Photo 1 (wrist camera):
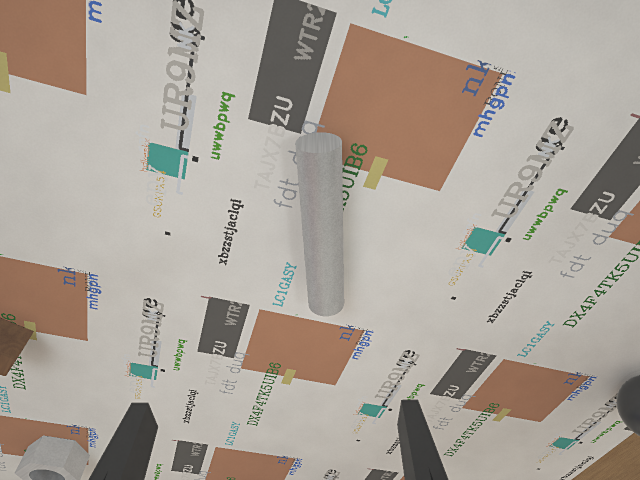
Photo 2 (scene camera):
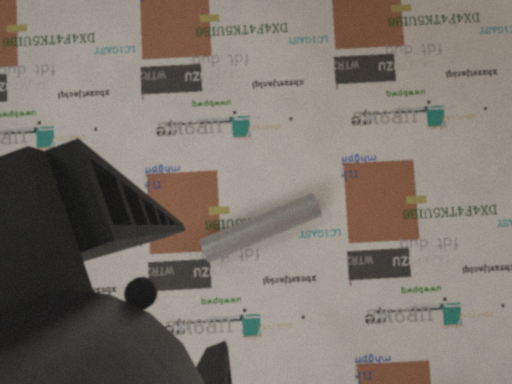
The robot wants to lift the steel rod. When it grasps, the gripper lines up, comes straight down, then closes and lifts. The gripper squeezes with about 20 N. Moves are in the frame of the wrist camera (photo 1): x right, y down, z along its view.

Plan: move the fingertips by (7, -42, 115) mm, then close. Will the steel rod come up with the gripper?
Yes.
